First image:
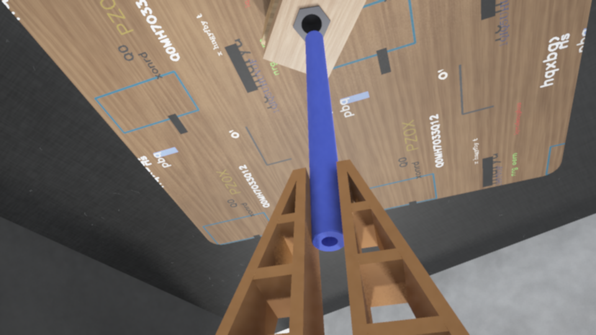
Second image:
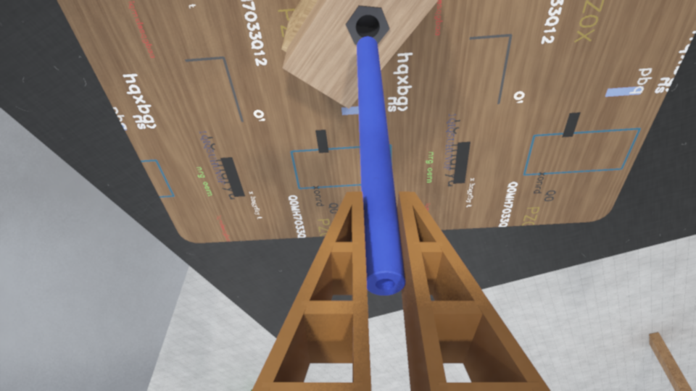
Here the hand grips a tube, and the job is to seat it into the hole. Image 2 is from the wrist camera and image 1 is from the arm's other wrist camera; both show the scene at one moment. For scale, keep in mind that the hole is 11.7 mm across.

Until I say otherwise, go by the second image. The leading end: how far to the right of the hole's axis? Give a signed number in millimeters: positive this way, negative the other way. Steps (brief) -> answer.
Leading end at (367, 47), hole at (367, 26)
Gap along the axis ≈ 21.6 mm
Pushed straight in, it lands at (365, 27)
Its miss has a component of 2.0 px left
Scale that way ≈ 2.08 px/mm
Offset = 2.0 / 2.08 = 1.0 mm
So: -1.0
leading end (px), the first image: (314, 39)
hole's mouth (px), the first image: (311, 24)
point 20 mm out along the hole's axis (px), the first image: (312, 39)
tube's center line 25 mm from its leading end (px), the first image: (315, 62)
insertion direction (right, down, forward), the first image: [0.00, -0.68, 0.73]
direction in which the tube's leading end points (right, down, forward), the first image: [0.00, -0.68, 0.74]
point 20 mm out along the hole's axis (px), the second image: (369, 44)
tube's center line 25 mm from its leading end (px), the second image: (369, 73)
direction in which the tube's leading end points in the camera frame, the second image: [0.00, -0.68, 0.73]
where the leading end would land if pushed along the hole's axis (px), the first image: (313, 23)
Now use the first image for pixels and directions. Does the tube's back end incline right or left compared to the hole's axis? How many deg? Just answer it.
0°
